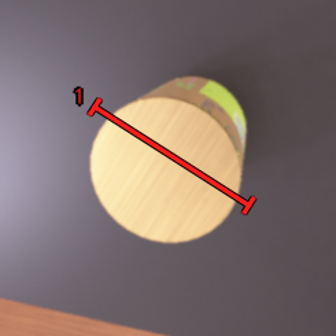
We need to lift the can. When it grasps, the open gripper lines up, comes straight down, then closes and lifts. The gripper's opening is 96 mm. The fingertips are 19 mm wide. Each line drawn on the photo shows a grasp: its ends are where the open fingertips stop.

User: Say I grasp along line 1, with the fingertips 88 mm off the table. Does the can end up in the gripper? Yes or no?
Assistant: Yes
